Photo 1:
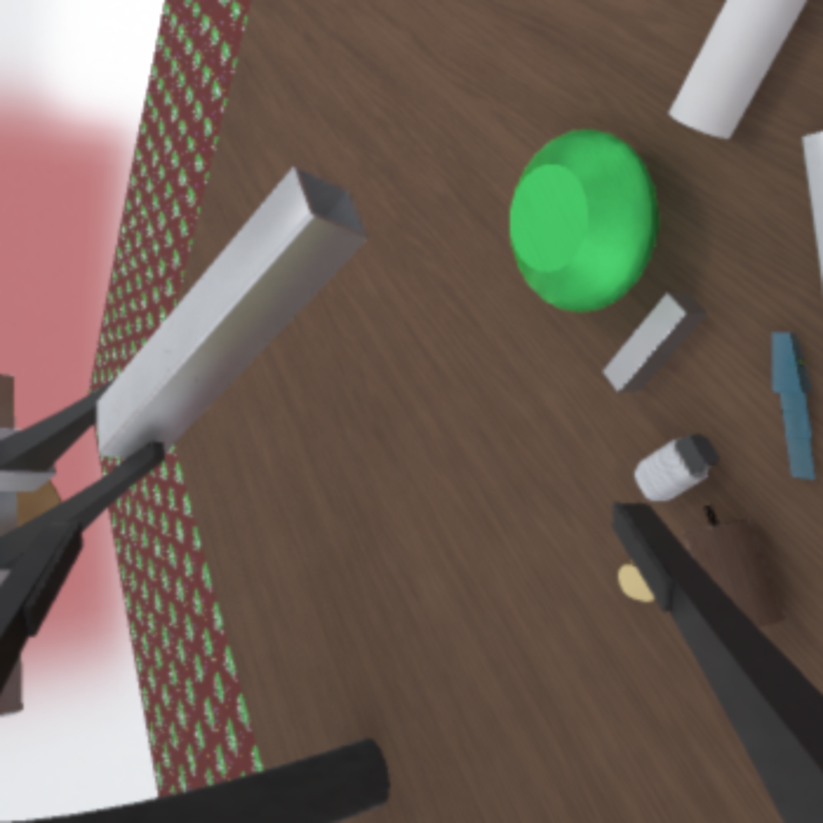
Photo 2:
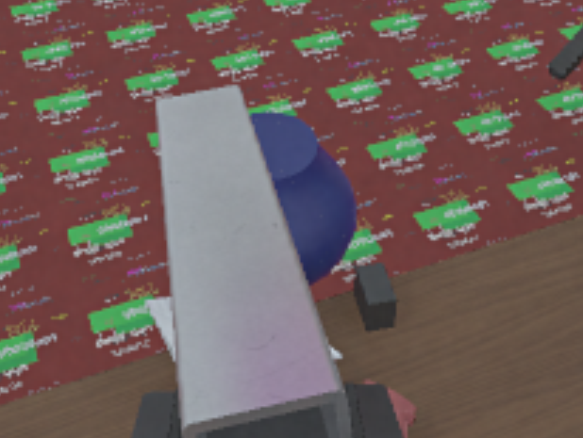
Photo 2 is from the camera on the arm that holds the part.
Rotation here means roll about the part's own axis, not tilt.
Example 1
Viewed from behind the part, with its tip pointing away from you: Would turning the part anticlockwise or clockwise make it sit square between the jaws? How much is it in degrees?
Clockwise, 7 deg

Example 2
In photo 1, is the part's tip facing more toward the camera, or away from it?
Toward
